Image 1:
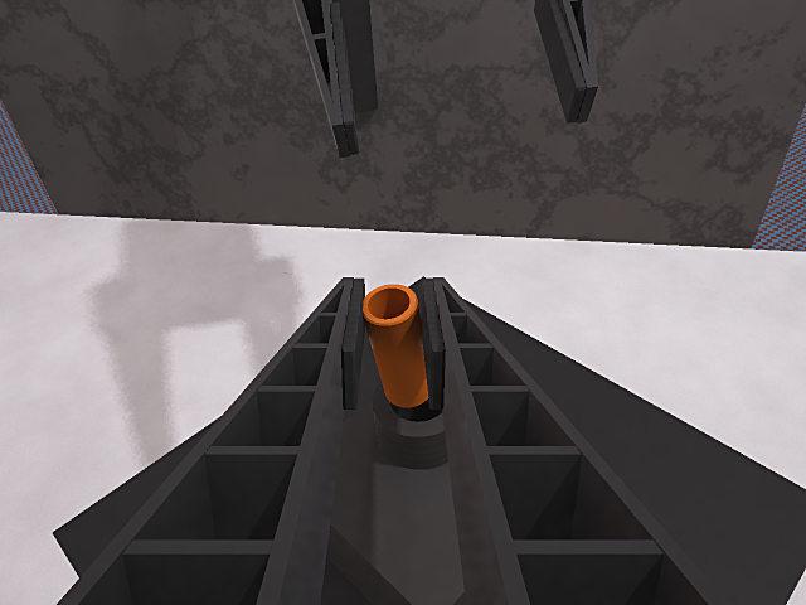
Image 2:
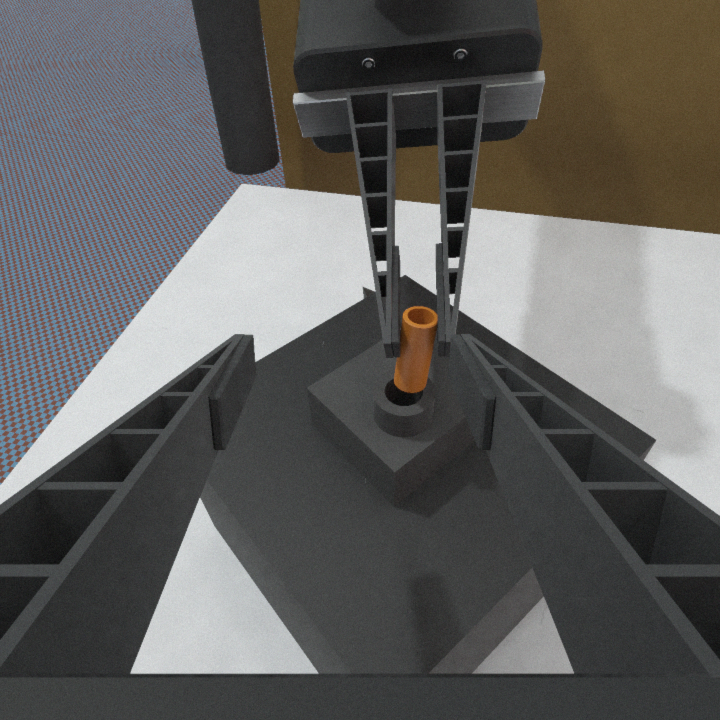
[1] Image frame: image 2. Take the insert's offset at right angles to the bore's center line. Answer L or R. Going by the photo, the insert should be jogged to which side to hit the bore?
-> L

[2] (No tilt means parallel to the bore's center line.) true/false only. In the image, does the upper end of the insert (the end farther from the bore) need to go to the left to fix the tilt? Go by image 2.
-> true

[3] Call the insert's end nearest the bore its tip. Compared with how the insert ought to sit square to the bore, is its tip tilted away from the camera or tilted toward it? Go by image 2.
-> Toward it

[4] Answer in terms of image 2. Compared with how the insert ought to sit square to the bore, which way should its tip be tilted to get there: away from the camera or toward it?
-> Away from the camera

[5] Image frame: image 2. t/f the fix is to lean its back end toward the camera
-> true
